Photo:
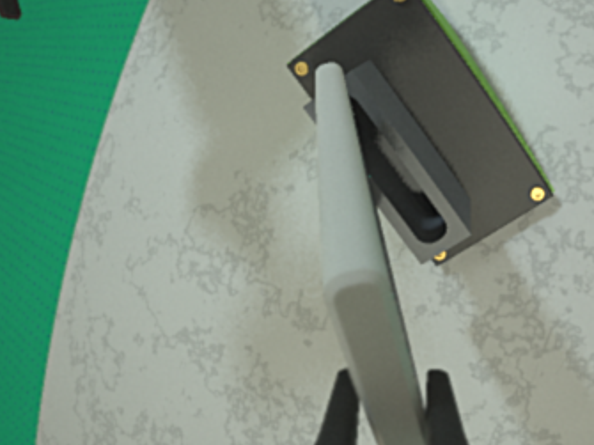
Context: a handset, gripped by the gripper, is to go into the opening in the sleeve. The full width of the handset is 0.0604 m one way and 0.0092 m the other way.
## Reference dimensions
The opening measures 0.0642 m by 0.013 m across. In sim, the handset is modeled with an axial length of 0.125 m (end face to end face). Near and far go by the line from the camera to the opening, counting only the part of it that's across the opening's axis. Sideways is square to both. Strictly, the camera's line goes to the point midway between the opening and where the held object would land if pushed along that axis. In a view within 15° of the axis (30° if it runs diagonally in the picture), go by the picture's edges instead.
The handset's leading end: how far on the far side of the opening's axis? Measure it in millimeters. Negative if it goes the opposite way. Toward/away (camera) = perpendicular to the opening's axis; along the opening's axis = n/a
-2
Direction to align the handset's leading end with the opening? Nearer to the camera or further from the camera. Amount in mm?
Further, 2 mm
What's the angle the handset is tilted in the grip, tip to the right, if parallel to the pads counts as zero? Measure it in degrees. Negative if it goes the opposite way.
-8.1
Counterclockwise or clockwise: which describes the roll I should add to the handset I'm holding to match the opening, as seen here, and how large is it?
Counterclockwise, 24.1°.
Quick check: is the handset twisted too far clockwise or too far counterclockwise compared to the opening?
clockwise
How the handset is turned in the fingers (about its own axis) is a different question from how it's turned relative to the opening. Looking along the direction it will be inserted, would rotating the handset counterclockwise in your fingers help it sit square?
No
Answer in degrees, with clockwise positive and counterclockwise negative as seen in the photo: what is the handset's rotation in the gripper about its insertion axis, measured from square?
-12.5°
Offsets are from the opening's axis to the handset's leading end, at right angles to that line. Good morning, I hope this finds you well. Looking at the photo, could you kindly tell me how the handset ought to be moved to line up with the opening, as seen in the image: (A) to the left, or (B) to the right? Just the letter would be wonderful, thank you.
B
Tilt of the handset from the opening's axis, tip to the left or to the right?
Left
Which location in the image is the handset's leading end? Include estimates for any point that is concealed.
(347,144)
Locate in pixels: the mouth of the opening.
(388,171)
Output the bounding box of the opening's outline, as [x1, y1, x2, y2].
[320, 89, 453, 248]
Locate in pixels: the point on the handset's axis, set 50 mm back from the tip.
(358,211)
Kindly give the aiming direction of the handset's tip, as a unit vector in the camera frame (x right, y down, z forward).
[-0.13, -0.45, 0.88]
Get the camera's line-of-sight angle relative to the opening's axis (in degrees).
18.3 degrees
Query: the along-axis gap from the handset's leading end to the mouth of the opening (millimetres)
6 mm
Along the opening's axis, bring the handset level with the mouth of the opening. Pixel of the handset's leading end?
(350,141)
